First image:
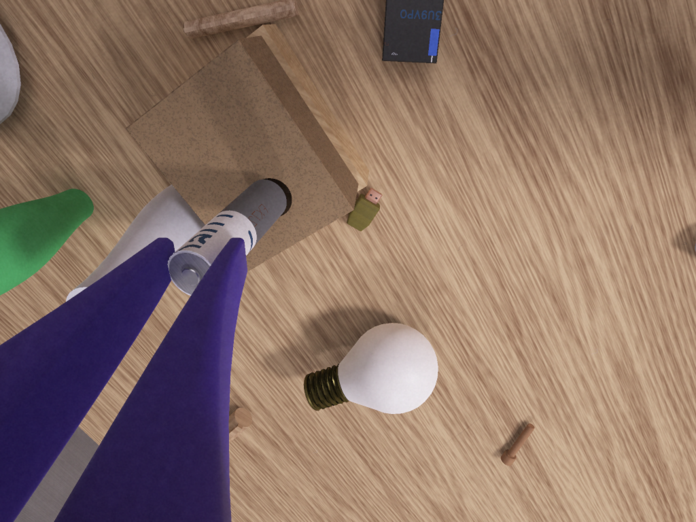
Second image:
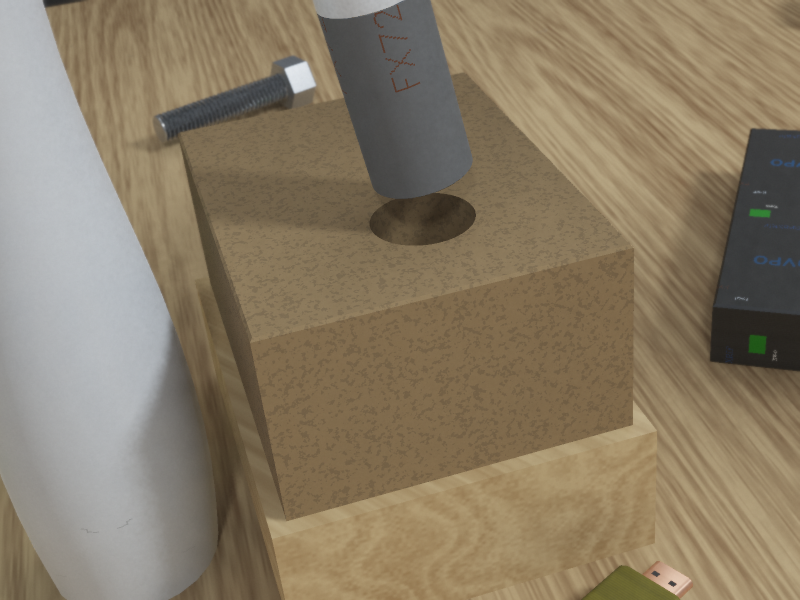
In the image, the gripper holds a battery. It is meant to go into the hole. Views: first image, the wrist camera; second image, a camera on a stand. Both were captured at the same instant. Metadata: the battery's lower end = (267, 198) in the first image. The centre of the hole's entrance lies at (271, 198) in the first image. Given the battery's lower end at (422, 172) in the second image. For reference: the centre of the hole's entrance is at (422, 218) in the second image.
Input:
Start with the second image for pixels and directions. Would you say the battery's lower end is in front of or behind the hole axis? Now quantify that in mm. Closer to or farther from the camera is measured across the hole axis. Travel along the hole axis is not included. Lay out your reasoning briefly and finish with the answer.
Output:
The second image: leading end at (422, 172), hole at (422, 218)
The first image: leading end at (267, 198), hole at (271, 198)
Let g be the gap along the axis, d the offset away from the second image's camera, and s the offset to the right in the second image
s ≈ 0.8 mm
In the second image it looks 7.9 mm out along the axis: 0.87 g + 0.48 d = 7.9
In the first image it looks -1.4 mm across the axis (right is positive): -0.8 d + 0.6 s = -1.4
Solving: g = 7.8 mm, d = 2.3 mm
=> 2.3 mm behind
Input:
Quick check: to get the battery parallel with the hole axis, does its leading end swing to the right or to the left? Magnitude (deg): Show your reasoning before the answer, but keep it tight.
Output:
Leading end at (422, 172)
30 mm back along its center line: (375, 14)
If it were straight, that would be at (406, 8)
The difference has a component of 30.8 px to the left
At about 6.14 px/mm, that's 30.8 / 6.14 = 5.0 mm
Its tail end leans asin(5.0 / 30) = 10° that way, so its leading end points to the right
=> 10° left
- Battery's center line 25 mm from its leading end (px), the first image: (243, 222)
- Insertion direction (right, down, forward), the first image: [0.08, -0.46, 0.88]
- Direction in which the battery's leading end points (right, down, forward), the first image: [0.24, -0.50, 0.84]
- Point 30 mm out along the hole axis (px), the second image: (406, 59)
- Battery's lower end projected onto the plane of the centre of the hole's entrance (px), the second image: (426, 211)
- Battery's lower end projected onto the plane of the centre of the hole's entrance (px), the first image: (271, 192)
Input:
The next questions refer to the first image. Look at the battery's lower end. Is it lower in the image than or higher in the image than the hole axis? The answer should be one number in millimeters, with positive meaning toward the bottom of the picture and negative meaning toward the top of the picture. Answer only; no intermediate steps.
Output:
-2.5
